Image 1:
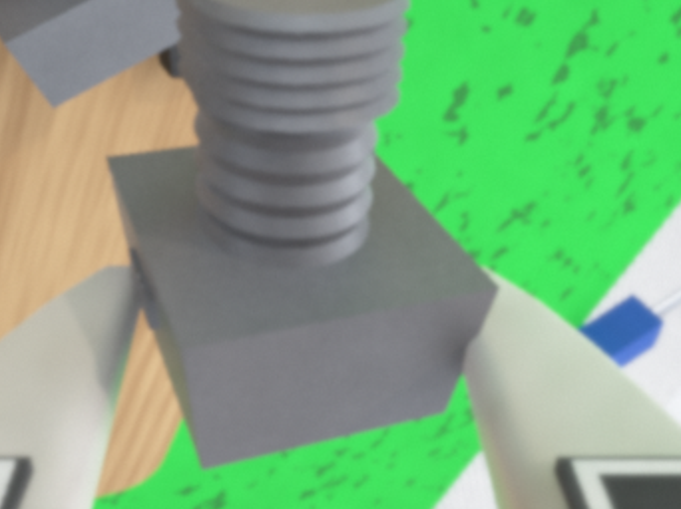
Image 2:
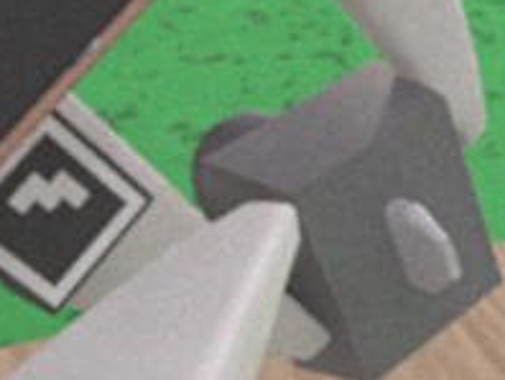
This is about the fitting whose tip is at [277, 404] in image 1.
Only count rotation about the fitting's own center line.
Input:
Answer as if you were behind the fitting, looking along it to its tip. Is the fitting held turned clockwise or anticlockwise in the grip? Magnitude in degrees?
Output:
Anticlockwise, 20°

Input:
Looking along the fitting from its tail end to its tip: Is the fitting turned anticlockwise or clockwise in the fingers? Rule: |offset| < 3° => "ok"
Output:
Anticlockwise

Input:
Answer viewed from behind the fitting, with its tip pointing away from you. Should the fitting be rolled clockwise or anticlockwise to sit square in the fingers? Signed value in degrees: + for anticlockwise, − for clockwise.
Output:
-20

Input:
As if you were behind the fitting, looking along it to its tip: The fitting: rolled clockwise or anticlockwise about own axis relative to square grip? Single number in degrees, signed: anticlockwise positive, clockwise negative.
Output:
20
